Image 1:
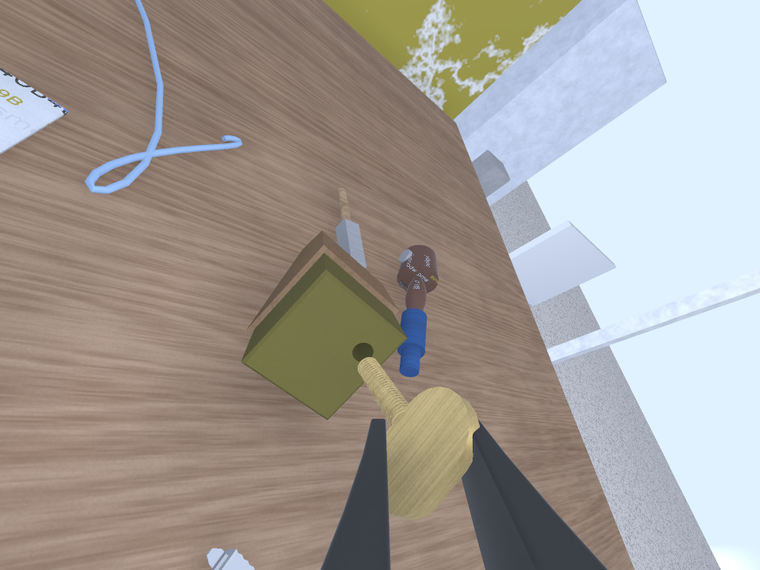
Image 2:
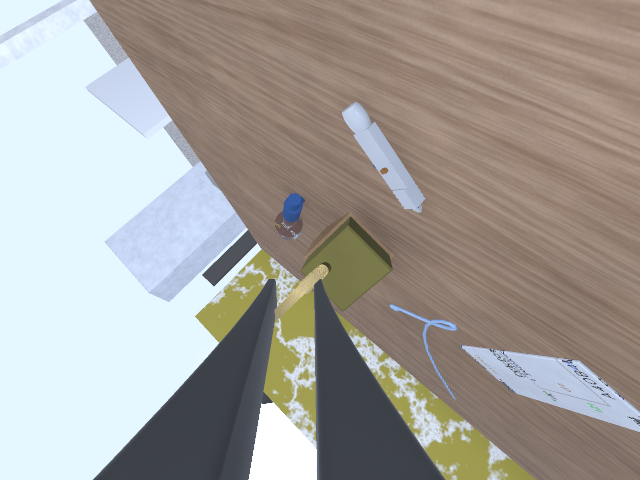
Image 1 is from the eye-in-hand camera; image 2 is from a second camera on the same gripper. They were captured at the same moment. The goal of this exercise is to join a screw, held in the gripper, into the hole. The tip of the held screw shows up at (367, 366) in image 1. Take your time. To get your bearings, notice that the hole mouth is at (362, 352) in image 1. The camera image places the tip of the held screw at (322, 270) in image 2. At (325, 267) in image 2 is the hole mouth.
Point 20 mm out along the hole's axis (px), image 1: (370, 380)
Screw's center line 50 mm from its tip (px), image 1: (437, 470)
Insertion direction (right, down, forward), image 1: [-0.17, -0.28, 0.94]
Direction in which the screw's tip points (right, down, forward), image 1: [-0.36, -0.30, 0.88]
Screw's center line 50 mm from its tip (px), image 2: (290, 301)
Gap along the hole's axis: 8.1 mm
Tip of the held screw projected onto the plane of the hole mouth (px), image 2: (324, 265)
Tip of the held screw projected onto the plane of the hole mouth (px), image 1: (364, 355)

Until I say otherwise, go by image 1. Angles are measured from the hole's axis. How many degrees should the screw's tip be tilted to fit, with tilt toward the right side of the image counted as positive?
11°

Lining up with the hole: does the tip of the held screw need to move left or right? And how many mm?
Left, 0.3 mm

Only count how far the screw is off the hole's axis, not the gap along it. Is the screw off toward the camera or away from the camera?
away from the camera

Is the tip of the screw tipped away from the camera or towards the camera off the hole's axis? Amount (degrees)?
Towards, 5°

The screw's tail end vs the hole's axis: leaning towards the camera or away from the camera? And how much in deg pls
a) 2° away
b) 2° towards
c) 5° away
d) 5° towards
c
